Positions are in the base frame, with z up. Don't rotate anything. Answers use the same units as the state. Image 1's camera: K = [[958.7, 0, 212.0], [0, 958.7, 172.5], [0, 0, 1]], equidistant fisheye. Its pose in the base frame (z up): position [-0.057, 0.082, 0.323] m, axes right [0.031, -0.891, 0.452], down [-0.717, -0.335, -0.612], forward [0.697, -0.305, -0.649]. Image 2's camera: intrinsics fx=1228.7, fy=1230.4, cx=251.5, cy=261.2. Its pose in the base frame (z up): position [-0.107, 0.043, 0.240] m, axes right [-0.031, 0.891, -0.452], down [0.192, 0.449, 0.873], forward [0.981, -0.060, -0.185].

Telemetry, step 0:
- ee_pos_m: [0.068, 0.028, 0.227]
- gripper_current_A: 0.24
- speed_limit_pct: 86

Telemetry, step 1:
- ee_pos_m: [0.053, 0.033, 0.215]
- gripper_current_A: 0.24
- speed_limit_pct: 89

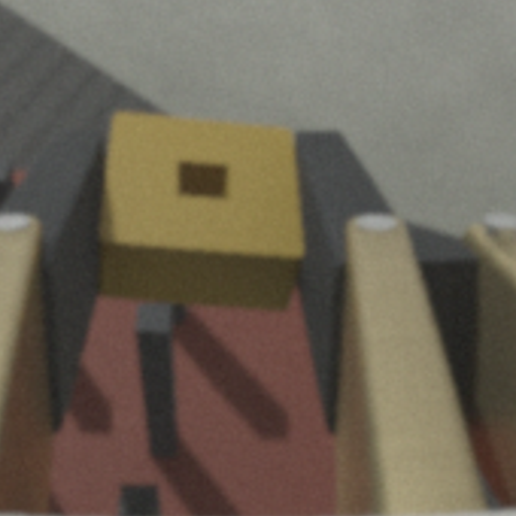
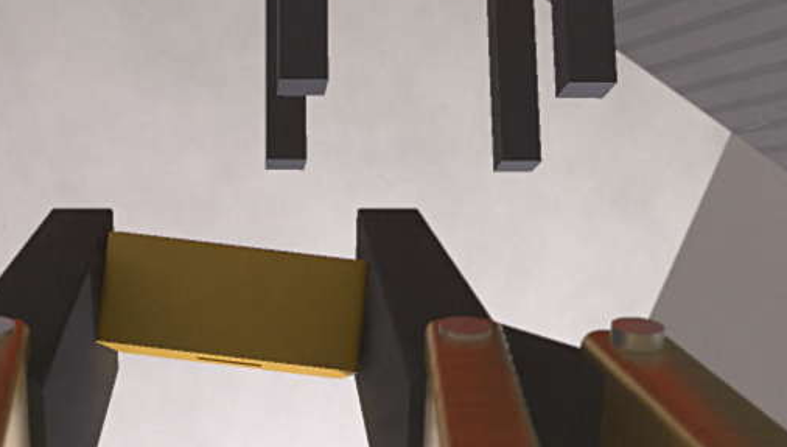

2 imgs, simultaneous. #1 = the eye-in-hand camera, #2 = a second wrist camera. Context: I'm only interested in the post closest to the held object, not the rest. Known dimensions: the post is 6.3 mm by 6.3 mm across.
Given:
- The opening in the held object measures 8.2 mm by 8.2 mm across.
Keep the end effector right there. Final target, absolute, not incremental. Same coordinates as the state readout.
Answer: [0.053, 0.033, 0.215]

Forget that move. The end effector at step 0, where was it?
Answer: [0.068, 0.028, 0.227]

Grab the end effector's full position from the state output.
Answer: [0.053, 0.033, 0.215]
